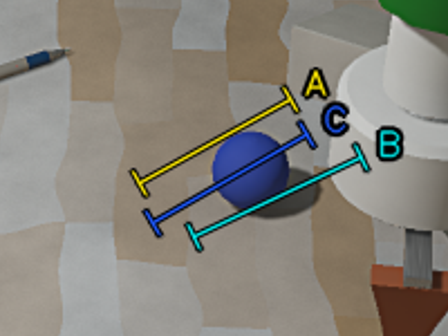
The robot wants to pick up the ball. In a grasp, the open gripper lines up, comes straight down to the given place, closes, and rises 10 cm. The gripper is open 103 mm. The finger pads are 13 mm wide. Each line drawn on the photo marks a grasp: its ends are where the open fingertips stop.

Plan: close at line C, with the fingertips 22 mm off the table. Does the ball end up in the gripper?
Yes.
